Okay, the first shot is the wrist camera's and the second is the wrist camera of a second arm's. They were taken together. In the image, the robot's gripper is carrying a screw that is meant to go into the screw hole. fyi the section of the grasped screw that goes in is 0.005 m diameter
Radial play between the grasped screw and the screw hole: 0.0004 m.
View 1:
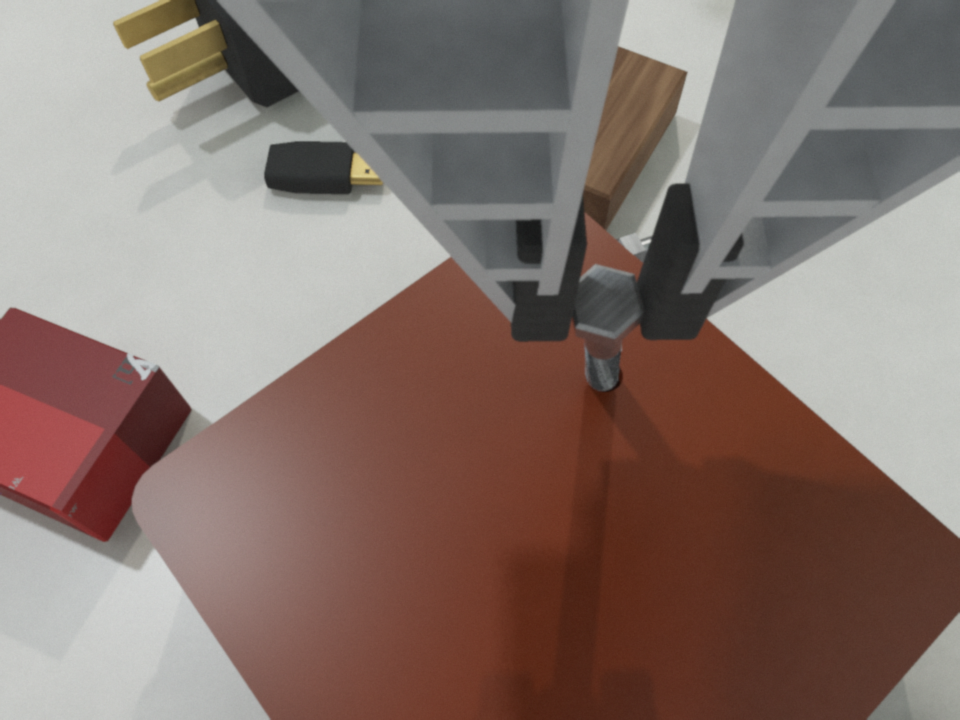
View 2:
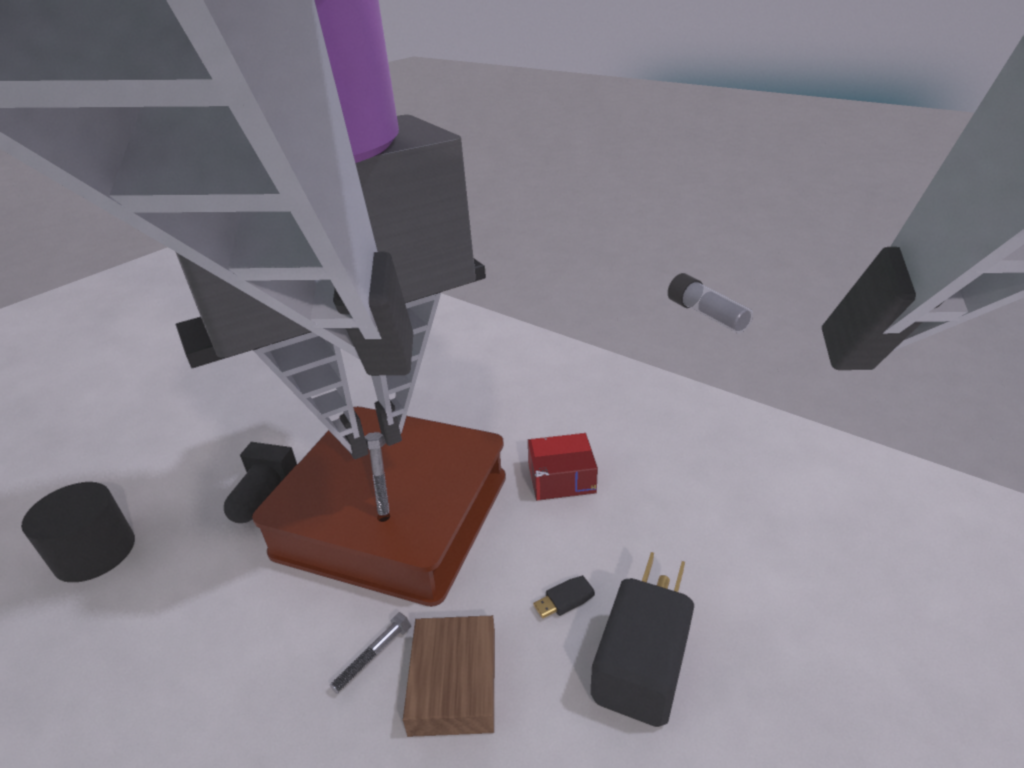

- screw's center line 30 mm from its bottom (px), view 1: (604, 317)
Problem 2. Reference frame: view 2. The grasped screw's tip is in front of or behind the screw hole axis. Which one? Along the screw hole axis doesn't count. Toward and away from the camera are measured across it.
behind
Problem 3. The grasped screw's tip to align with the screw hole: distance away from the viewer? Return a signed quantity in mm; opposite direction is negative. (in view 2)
-1.1
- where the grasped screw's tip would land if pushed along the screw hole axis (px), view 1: (600, 380)
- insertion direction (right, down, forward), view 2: [0.03, 0.81, 0.59]
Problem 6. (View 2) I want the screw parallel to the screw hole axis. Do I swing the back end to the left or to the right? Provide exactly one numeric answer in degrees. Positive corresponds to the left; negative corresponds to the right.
5
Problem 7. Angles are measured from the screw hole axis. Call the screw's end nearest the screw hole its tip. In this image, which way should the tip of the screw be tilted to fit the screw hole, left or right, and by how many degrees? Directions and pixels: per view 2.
Right, 5 degrees
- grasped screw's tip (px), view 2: (383, 512)
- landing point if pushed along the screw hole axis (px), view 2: (384, 515)
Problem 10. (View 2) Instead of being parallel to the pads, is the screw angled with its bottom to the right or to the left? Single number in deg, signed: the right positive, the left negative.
-8
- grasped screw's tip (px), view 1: (602, 375)
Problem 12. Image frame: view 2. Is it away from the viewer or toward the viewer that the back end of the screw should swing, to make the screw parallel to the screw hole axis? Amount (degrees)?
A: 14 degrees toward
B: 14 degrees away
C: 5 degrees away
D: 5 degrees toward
A
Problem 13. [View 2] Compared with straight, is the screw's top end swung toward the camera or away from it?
The top end is swung away from the camera.
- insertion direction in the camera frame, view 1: [0.01, 0.47, 0.89]
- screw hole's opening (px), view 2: (383, 516)
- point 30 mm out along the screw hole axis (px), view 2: (371, 466)
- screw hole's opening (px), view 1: (604, 375)
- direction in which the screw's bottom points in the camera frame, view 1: [0.13, 0.25, 0.96]
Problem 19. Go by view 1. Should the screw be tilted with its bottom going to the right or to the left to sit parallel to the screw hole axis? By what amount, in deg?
left, 3 degrees
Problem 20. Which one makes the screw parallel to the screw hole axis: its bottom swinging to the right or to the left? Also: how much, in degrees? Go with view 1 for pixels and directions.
left, 3 degrees
